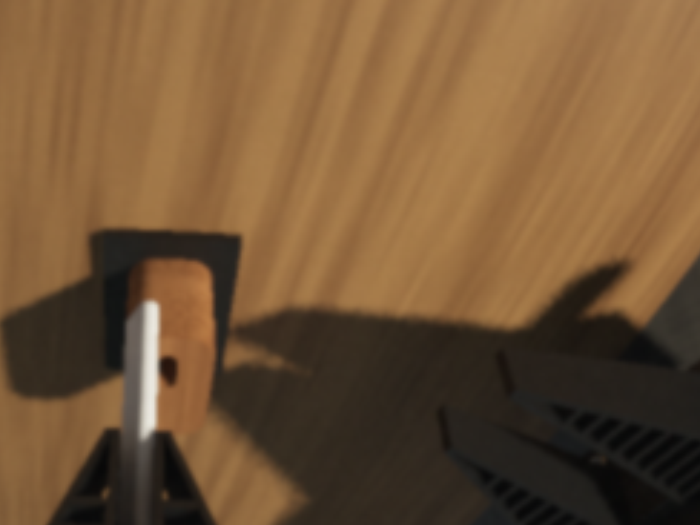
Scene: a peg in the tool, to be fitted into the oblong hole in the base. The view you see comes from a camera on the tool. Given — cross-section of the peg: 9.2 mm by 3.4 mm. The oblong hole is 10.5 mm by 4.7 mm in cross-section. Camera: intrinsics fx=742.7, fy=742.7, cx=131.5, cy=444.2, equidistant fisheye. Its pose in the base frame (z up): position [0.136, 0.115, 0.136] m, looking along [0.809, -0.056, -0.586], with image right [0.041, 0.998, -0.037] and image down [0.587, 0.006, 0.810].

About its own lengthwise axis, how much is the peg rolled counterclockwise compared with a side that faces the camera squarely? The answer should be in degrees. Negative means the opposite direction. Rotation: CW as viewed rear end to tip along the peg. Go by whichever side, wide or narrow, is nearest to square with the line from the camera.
-24.2
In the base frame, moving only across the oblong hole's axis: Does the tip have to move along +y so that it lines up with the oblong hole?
Yes
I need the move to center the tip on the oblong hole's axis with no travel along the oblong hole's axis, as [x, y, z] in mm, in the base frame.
[23.0, 4.6, 0.0]
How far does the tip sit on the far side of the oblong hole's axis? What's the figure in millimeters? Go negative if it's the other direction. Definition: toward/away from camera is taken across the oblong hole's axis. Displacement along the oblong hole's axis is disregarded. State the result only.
-23
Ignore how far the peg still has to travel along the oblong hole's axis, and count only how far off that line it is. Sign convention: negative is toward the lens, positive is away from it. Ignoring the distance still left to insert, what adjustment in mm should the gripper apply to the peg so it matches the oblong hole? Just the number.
23
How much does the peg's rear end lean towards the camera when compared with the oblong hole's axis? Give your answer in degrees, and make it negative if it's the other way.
-10.1
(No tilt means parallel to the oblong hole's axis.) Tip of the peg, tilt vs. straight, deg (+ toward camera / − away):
10.1°
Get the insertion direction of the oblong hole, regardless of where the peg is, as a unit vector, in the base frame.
[0.00, 0.00, -1.00]
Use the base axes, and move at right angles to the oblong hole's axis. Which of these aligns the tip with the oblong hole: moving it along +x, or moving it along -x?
+x
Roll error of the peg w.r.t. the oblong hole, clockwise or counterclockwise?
Clockwise
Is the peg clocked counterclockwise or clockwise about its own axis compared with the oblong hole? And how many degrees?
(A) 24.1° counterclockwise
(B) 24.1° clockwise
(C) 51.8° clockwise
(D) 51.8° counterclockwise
B
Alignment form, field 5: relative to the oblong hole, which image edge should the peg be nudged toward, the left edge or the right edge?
Right edge
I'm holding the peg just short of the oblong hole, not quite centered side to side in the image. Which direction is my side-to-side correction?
Rightward.
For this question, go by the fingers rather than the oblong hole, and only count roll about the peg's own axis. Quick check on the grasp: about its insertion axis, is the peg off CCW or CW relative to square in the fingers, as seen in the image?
CW
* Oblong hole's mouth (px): (166, 372)
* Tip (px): (142, 313)
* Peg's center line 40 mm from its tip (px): (134, 511)
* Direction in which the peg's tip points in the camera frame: [0.04, -0.90, 0.43]
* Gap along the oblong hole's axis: 5 mm
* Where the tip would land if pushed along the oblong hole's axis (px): (142, 294)
